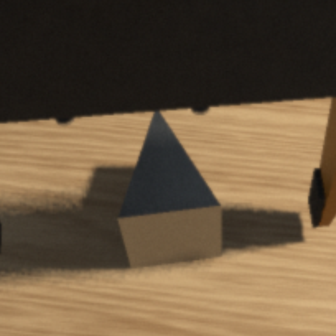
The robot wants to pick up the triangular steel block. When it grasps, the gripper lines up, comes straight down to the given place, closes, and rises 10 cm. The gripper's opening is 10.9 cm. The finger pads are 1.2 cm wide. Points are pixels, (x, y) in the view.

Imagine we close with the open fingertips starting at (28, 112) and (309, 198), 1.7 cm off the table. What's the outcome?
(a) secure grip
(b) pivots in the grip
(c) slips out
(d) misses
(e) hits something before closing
a
